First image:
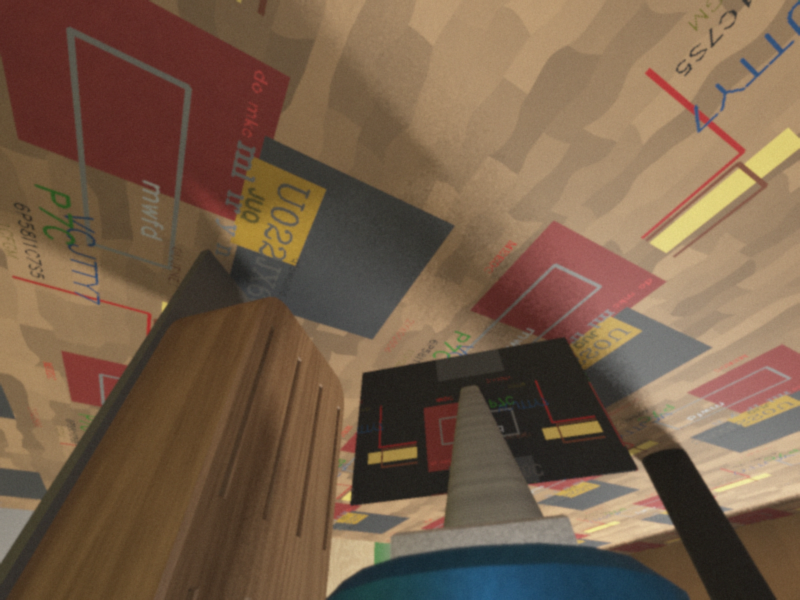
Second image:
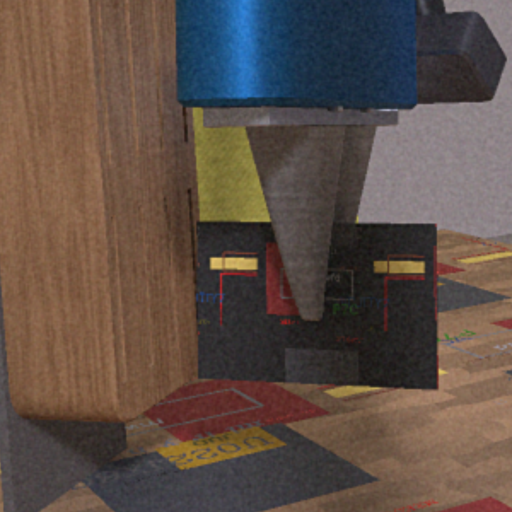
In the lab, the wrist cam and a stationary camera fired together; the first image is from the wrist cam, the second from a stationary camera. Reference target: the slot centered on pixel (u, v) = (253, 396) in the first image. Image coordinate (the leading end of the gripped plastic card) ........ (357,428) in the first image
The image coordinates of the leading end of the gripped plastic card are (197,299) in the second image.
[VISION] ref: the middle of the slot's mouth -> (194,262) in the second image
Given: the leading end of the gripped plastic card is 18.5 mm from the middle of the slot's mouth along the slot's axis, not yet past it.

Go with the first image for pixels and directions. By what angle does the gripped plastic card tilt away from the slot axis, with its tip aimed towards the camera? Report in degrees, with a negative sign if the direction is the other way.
2.0
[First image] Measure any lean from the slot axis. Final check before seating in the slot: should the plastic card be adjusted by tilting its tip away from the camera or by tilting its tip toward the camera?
It should be adjusted by tilting its tip 2.0° away from the camera.
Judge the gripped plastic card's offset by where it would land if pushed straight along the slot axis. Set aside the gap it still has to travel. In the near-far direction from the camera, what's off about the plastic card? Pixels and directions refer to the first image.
It's too far from the camera.
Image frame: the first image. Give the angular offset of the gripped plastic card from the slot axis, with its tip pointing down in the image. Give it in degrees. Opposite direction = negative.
-0.7
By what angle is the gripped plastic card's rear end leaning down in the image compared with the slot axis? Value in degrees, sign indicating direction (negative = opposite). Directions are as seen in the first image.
0.7
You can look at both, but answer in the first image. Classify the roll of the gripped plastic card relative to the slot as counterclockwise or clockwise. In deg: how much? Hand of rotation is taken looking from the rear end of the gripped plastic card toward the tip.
Clockwise, 6.2°
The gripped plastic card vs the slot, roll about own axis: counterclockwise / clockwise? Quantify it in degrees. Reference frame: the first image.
Clockwise, 6.2°
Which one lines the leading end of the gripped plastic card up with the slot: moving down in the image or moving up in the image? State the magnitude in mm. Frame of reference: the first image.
Up, 16 mm
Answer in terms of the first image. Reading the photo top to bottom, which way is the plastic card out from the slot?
Toward the bottom
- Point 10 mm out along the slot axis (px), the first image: (283,390)
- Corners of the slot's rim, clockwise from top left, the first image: (272,326), (275,330), (225,497), (219,494)
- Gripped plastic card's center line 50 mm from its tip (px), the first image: (490,408)
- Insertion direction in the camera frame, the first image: [-0.96, 0.22, 0.17]
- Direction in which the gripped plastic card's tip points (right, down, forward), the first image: [-0.97, 0.20, 0.14]
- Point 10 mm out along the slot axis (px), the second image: (219,262)
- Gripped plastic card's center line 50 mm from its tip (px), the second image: (333,303)
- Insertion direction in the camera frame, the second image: [-0.96, 0.02, 0.26]
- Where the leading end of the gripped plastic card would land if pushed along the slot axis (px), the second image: (148,298)
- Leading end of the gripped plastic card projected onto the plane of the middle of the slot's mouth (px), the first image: (312,436)
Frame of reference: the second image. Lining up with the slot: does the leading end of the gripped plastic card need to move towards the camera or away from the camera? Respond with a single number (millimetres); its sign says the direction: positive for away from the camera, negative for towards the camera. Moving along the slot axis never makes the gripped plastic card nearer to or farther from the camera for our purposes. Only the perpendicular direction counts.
37
